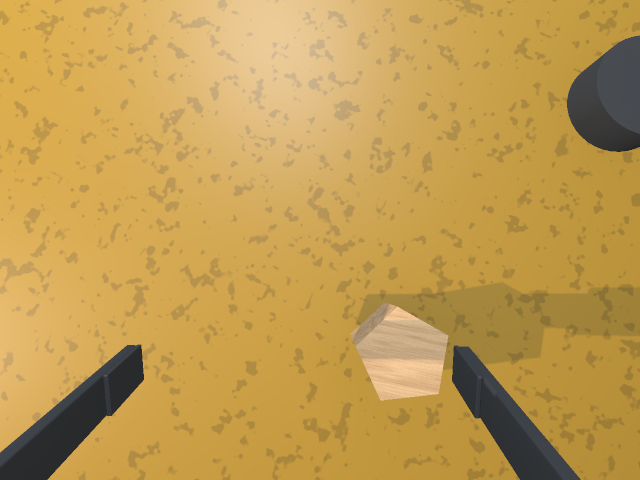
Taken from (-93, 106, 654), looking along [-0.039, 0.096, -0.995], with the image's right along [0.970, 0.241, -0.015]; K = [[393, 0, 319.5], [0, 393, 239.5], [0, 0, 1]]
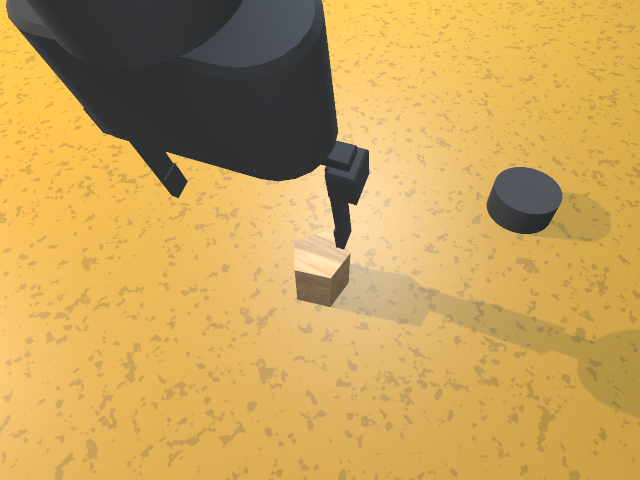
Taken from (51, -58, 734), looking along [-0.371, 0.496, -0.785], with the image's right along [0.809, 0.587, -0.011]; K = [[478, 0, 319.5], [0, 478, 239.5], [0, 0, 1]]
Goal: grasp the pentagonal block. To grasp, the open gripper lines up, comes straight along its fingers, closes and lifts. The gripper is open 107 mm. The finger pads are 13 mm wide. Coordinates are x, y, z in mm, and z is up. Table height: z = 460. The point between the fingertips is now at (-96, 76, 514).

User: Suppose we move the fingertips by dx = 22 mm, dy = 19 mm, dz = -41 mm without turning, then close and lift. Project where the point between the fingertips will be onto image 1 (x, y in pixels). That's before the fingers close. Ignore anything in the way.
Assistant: (361, 313)

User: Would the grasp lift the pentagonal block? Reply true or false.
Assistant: true
